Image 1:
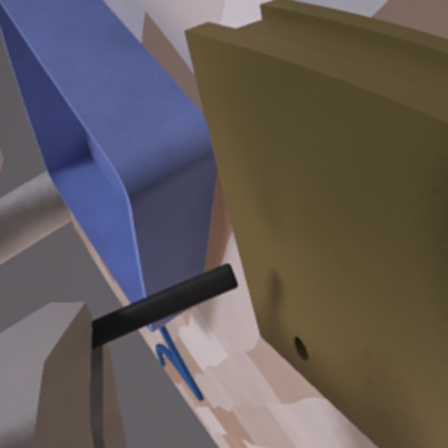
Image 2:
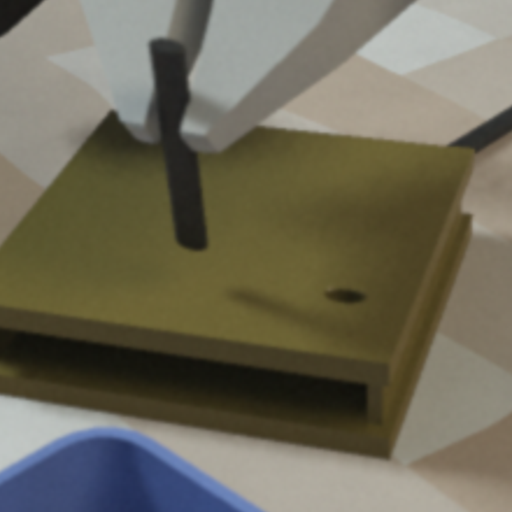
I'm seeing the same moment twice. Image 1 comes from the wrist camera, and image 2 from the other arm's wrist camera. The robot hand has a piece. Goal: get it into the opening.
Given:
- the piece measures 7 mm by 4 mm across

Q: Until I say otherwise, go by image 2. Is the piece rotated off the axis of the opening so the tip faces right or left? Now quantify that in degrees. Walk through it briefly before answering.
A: Tip at [192, 243]
50 mm back along its center line: [168, 57]
If it were straight, that would be at [178, 8]
The difference has a component of 8.7 px left
At about 5.57 px/mm, that's 8.7 / 5.57 = 1.6 mm
Its tail end leans asin(1.6 / 50) = 2° that way, so its tip points right
Answer: 2 degrees right
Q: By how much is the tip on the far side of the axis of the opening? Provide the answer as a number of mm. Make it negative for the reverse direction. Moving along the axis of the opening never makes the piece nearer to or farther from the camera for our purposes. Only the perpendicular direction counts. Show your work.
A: Image 2: tip at [192, 243], opening at [344, 295]
Image 1: tip at [234, 274], opening at [300, 349]
Let g be the gap along the axis, d the offset away from image 2's camera, and s the offset to the right in image 2
s ≈ -29.3 mm
In image 2 it looks 10.0 mm out along the axis: 0.84 g + 0.54 d + 0.03 s = 10.0
In image 1 it looks 2.1 mm out along the axis: 0.95 g - 0.25 d + 0.2 s = 2.1
Solving: g = 9.7 mm, d = 5.0 mm
Answer: 5.0
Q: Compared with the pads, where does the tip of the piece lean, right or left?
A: Left
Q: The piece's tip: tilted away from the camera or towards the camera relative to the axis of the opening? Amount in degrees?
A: 18 degrees away
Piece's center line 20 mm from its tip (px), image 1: [142, 313]
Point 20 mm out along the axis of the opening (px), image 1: [234, 396]
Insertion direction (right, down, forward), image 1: [0.78, -0.54, 0.32]
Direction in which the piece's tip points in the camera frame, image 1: [0.92, -0.38, 0.09]
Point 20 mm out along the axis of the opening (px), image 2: [343, 205]
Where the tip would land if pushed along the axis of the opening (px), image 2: [194, 286]
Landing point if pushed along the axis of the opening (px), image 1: [272, 250]
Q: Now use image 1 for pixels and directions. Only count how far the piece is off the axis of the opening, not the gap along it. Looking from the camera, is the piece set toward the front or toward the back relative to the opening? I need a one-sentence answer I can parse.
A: It is set toward the front.
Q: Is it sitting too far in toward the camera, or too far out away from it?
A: Too far in toward the camera
